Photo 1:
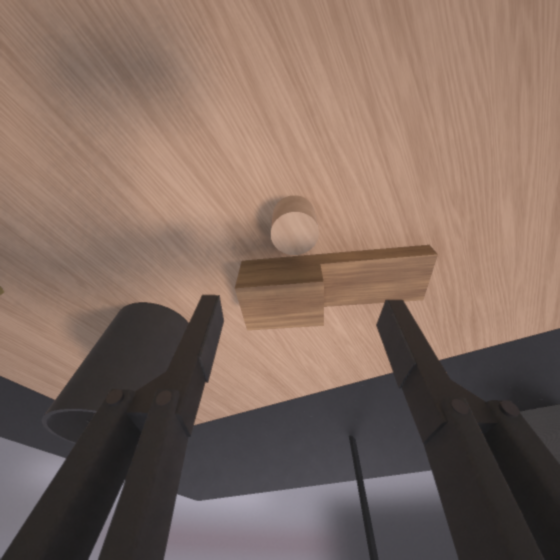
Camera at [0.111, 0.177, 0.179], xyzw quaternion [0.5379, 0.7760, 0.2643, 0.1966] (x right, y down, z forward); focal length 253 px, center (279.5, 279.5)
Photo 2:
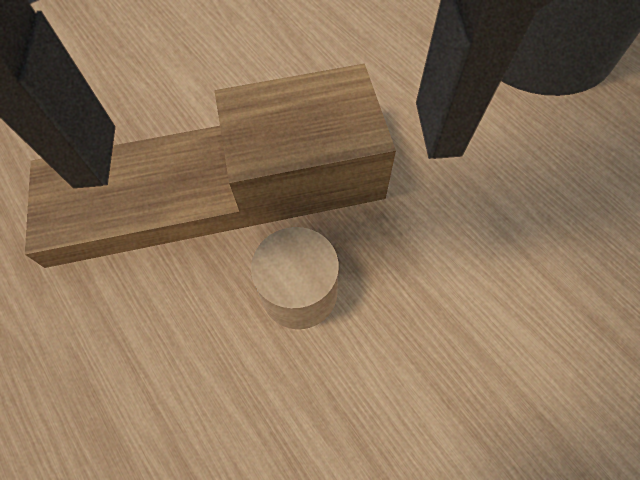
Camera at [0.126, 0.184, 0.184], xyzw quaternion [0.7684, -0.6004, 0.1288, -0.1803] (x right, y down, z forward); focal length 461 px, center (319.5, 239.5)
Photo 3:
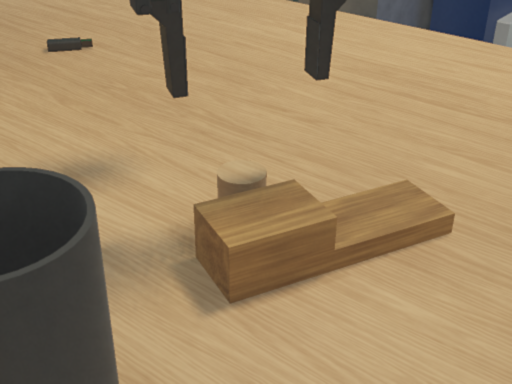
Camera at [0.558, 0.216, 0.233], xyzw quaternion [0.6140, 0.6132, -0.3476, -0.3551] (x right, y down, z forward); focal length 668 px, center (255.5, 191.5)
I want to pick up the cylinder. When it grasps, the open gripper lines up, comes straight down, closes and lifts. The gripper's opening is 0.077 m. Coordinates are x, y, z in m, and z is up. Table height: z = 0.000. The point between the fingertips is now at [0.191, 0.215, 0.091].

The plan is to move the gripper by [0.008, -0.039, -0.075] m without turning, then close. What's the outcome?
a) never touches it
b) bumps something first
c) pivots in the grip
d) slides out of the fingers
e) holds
b

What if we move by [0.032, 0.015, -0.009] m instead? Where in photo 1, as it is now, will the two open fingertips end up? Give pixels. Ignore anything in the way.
[238, 339] and [366, 343]

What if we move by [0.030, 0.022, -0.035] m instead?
[255, 309] and [368, 312]

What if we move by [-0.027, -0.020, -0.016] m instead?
[197, 232] and [365, 237]

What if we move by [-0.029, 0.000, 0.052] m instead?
[206, 375] and [504, 383]

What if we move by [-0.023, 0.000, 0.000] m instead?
[233, 272] and [411, 277]

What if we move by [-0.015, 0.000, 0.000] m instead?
[229, 286] and [398, 291]
